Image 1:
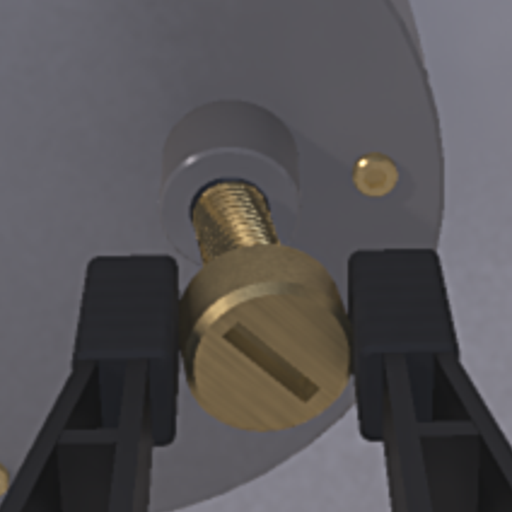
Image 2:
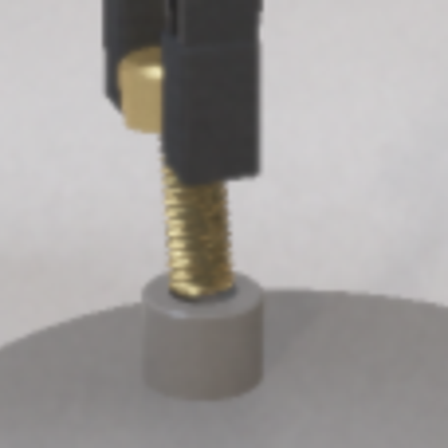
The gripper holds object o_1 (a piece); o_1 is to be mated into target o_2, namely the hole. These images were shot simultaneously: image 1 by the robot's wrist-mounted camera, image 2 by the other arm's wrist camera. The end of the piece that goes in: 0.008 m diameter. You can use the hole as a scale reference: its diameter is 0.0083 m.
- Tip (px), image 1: [230, 214]
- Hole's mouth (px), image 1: [229, 212]
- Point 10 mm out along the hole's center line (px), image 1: [229, 263]
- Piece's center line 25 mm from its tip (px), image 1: [266, 344]
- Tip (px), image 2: [202, 285]
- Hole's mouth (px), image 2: [203, 290]
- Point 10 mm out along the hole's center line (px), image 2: [203, 213]
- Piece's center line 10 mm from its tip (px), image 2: [196, 204]
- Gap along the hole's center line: 0.07 cm
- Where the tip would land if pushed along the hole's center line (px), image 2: [202, 290]
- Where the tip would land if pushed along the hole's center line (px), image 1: [230, 211]
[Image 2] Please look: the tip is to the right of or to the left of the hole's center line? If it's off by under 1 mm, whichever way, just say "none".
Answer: none
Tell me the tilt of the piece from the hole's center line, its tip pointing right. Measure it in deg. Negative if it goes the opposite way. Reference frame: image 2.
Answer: 5
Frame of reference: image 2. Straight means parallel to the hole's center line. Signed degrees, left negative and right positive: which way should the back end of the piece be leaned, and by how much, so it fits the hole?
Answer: +5°
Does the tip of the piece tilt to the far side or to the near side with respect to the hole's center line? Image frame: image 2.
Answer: Near side
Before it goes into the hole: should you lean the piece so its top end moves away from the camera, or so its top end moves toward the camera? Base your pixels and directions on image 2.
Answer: toward
